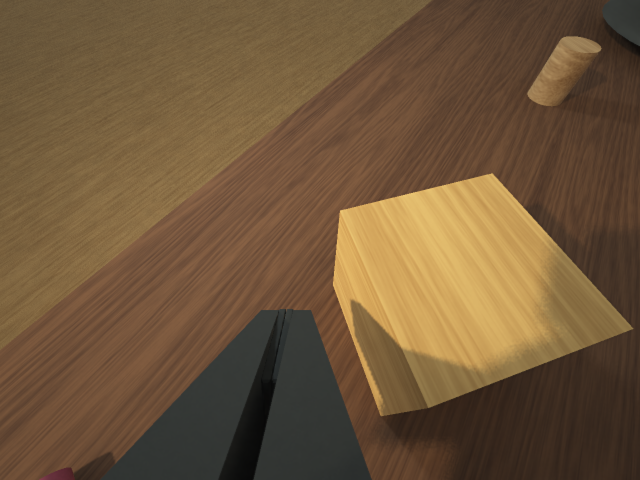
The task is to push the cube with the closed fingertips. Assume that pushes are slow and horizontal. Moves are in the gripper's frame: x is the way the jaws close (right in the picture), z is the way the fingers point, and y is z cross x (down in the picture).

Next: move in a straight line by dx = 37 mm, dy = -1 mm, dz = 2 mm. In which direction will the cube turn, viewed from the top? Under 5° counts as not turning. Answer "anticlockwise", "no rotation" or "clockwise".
anticlockwise
